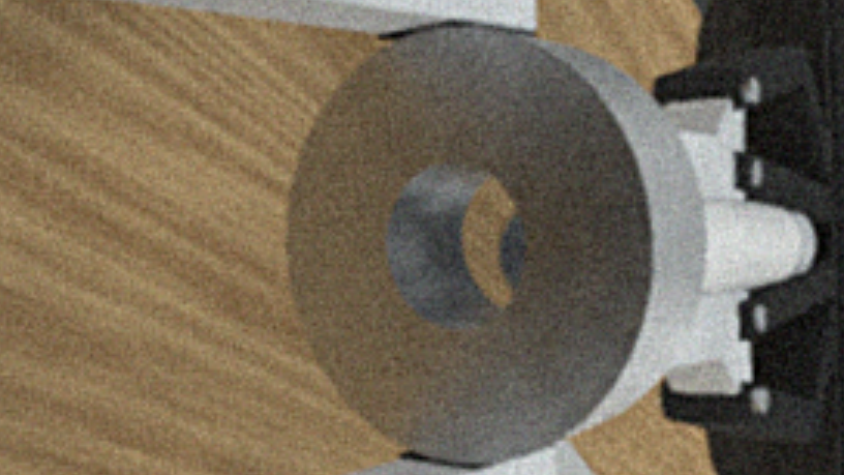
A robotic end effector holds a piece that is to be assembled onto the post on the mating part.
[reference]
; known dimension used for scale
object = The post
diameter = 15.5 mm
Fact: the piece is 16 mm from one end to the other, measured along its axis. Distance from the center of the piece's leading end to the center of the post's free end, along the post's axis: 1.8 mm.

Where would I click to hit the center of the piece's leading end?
(524, 239)

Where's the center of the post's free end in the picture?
(537, 253)

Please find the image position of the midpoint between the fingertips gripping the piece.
(507, 240)

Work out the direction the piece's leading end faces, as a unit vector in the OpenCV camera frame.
[0.43, -0.04, 0.90]

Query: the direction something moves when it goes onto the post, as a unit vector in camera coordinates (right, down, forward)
[0.43, 0.01, 0.90]

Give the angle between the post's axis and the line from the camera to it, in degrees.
31 deg

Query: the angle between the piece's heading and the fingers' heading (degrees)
11 deg

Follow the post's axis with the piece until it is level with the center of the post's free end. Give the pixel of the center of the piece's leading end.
(532, 239)

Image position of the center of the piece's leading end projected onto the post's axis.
(530, 253)

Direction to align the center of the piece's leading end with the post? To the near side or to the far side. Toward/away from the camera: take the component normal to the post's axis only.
Near side

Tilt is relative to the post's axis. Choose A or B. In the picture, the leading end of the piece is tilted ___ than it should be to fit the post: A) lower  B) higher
B

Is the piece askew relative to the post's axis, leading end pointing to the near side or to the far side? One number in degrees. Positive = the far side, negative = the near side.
0

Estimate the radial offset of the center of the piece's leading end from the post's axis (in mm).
2.1 mm
